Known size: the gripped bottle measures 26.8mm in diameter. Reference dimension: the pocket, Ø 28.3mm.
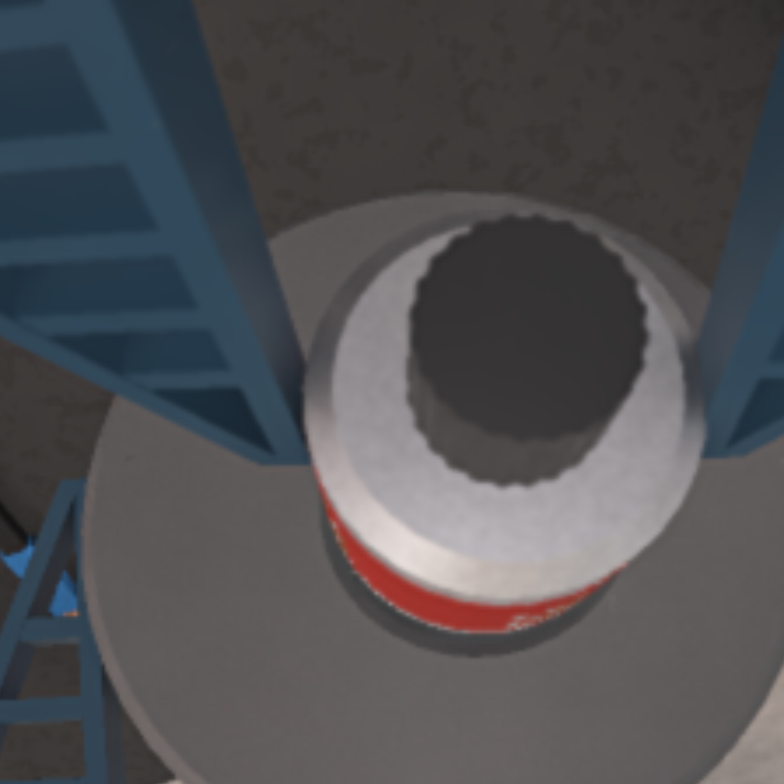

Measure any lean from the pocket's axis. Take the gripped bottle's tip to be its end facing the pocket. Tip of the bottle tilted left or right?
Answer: Left
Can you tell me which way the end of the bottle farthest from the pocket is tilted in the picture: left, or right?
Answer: Right
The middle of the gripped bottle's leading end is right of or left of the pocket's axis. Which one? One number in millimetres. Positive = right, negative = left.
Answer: 0.5
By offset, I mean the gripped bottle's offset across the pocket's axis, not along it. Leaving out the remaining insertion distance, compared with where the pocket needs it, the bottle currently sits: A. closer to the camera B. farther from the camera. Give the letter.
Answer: A
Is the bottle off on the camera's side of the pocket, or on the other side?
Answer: the camera's side
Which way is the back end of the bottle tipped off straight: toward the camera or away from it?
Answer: The back end is tipped toward the camera.
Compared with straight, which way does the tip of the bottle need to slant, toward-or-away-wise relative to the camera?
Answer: Toward the camera
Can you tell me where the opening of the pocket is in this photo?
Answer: (477, 501)
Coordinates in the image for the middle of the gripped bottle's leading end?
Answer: (480, 481)
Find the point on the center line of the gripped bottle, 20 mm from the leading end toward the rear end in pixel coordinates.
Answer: (499, 422)
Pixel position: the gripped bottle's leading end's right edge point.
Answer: (609, 469)
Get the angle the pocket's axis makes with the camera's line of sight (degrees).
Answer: 20°
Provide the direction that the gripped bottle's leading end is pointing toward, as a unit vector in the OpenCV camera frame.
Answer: [-0.09, 0.20, 0.98]
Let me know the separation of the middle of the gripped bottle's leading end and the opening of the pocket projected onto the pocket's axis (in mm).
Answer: 15.0 mm
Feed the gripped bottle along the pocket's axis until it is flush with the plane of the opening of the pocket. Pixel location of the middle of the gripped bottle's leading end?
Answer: (486, 534)
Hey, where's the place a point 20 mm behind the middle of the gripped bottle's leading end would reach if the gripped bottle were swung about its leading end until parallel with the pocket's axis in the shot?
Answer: (469, 385)
